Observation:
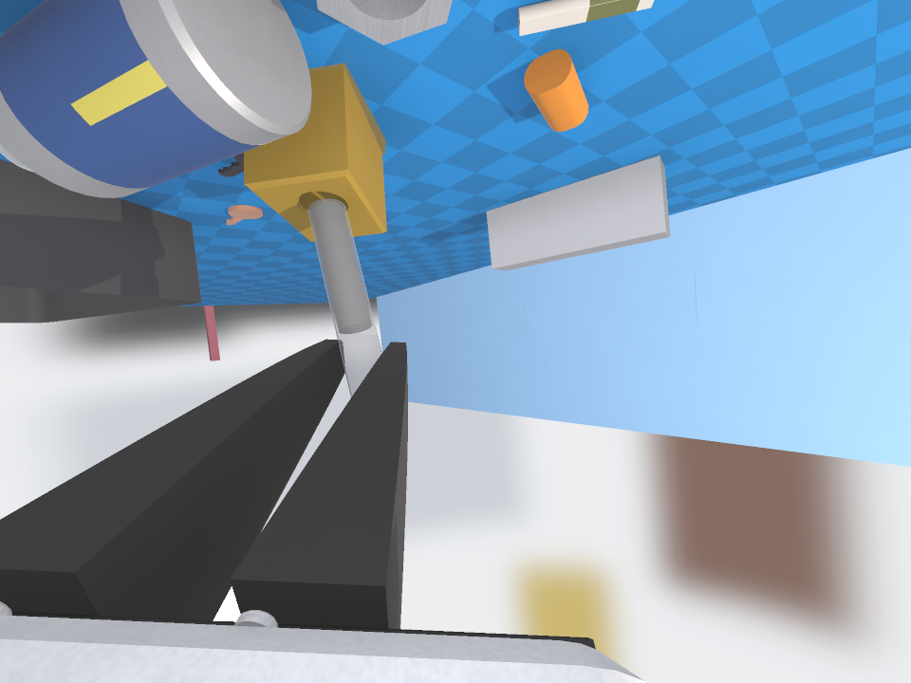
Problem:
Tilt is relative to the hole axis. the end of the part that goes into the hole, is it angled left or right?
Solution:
left

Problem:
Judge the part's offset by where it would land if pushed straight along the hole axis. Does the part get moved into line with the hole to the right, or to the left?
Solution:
left

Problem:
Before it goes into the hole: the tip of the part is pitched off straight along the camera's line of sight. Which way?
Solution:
Away from the lens
